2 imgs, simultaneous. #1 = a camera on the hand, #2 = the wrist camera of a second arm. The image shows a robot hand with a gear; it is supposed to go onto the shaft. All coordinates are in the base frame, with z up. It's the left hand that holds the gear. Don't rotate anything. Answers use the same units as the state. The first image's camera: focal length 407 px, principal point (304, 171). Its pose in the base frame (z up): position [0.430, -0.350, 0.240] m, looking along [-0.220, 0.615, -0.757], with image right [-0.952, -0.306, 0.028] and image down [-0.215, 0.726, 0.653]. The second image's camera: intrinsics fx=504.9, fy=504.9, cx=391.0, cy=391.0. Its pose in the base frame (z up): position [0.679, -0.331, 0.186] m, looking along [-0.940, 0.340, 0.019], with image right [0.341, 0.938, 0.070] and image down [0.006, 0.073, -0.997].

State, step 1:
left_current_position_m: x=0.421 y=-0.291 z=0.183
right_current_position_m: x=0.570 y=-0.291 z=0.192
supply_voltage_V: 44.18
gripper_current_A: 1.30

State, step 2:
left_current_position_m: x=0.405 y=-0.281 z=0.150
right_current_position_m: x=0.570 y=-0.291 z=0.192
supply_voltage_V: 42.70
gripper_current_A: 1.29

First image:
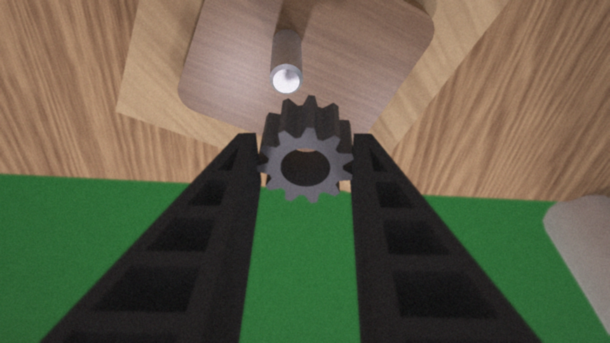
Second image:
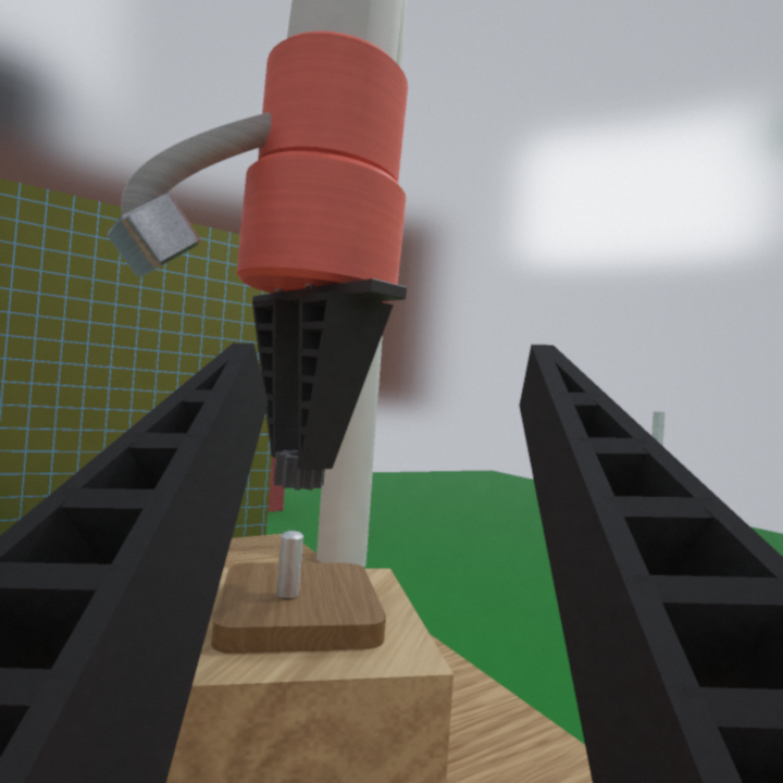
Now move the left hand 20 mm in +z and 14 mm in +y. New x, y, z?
x=0.405 y=-0.267 z=0.170
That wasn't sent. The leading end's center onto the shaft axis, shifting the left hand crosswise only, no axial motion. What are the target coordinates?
x=0.413 y=-0.284 z=0.150
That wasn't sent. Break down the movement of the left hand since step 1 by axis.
x=-0.016 y=0.010 z=-0.033
